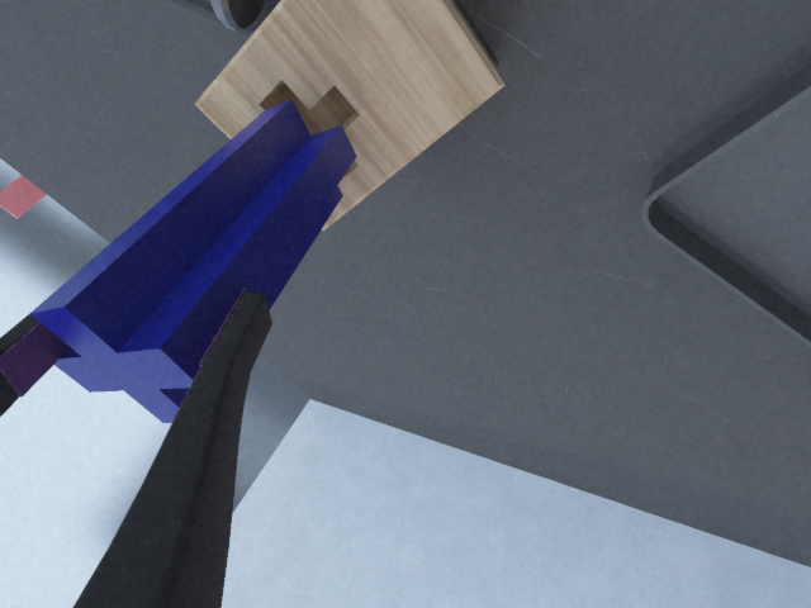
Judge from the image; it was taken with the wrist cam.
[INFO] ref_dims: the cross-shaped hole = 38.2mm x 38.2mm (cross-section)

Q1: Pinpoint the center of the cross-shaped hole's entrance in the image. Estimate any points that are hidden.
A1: (310, 135)
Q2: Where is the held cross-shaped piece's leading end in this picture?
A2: (306, 155)
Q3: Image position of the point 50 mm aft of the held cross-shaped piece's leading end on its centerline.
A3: (236, 236)
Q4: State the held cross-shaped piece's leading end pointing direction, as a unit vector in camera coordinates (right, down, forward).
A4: [0.25, -0.68, 0.69]
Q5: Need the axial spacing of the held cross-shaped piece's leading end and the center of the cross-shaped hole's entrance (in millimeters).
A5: 6 mm
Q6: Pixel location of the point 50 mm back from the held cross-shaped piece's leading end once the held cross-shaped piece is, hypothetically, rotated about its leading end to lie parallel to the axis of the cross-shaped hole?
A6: (260, 217)
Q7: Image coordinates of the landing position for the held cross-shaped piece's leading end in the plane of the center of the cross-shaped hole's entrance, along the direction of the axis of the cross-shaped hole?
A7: (310, 149)
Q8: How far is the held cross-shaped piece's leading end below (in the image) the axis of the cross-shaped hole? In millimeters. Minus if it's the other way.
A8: 5
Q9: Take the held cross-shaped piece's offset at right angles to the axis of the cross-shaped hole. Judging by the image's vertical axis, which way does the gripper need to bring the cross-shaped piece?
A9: Up
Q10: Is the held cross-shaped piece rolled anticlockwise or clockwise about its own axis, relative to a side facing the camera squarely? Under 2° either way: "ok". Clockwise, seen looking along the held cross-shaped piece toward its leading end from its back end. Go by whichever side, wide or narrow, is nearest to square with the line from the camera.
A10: Clockwise
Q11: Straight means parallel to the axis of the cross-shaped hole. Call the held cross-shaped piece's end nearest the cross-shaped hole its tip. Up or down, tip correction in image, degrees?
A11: Down 8°
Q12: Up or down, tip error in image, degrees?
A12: Up 8°
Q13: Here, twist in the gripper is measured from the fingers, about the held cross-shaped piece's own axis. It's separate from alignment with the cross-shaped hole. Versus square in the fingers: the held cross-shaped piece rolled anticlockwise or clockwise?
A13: Anticlockwise
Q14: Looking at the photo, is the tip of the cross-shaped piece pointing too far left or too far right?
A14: It's pointing too far right.
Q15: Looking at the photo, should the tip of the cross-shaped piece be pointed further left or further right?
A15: It should be pointed further left.
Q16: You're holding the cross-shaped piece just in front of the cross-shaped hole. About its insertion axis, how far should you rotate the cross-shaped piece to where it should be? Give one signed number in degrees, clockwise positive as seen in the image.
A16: -19°
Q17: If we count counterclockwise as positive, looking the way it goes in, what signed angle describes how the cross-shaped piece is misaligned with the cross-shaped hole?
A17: -19°
